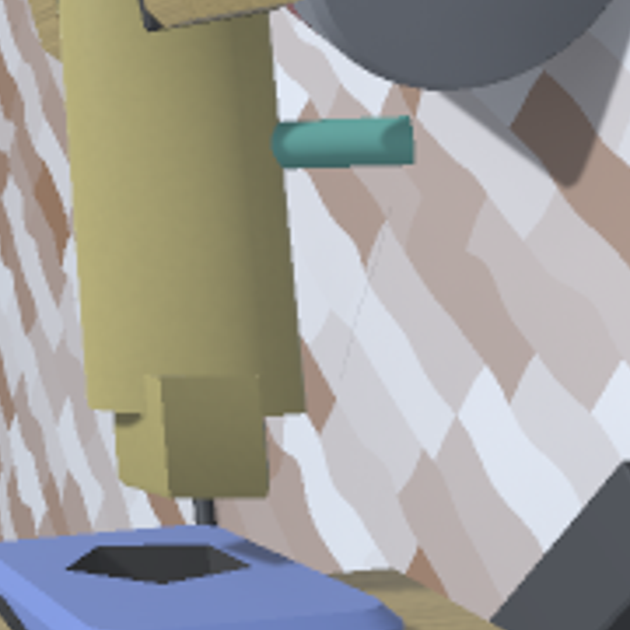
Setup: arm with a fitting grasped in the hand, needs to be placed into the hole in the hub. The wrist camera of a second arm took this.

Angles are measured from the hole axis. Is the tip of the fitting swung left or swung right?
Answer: It's swung left.

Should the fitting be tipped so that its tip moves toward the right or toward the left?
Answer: Its tip should move toward the right.

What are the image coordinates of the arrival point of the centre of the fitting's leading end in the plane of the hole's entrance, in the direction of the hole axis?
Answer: [210, 556]

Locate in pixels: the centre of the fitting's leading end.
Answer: [200, 488]

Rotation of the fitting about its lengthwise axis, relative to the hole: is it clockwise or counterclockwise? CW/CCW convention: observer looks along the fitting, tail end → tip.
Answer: Clockwise

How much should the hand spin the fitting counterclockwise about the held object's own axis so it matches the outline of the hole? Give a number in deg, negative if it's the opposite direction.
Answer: 26

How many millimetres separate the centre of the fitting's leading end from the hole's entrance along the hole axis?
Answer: 5.1 mm

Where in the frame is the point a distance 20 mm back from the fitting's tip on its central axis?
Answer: [179, 228]

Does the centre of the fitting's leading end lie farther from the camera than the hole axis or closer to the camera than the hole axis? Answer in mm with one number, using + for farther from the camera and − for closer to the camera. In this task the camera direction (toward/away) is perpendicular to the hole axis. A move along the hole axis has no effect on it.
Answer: 1.6
